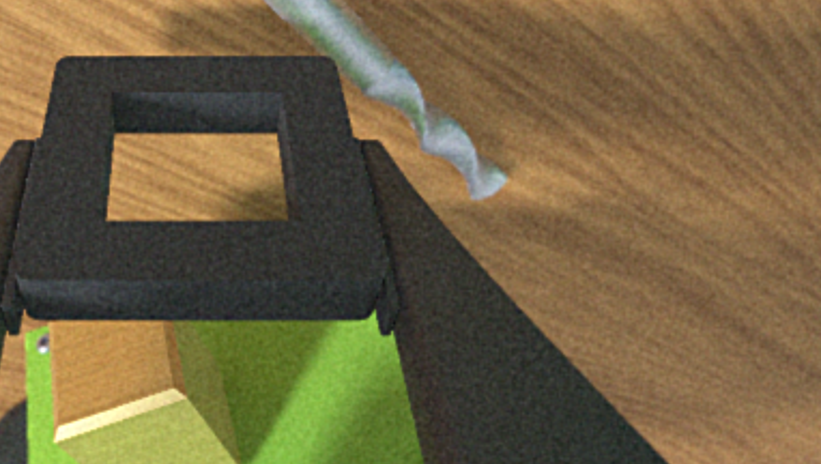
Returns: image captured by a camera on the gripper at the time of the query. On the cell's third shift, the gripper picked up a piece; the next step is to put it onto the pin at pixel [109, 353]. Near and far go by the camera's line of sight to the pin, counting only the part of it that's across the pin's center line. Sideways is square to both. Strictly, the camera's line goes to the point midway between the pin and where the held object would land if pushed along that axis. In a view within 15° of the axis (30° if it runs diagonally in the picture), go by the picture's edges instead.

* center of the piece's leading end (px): [197, 193]
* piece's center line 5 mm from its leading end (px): [197, 168]
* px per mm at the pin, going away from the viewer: 5.0
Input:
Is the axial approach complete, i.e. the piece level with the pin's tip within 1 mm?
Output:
no
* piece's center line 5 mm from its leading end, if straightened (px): [185, 171]
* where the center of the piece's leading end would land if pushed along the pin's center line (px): [243, 286]
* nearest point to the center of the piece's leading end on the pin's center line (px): [41, 271]
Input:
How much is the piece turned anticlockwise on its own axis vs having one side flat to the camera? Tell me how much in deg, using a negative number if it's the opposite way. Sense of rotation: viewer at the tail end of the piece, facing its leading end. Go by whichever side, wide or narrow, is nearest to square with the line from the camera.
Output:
1.6
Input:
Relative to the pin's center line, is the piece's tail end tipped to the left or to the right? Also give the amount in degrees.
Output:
right, 18.0°
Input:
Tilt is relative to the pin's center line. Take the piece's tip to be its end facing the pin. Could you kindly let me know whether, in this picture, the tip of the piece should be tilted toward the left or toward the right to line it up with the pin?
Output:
The tip should be tilted toward the right.
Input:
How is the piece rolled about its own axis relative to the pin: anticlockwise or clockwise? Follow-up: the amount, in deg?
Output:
clockwise, 9.7°
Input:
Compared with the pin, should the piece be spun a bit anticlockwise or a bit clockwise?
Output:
anticlockwise
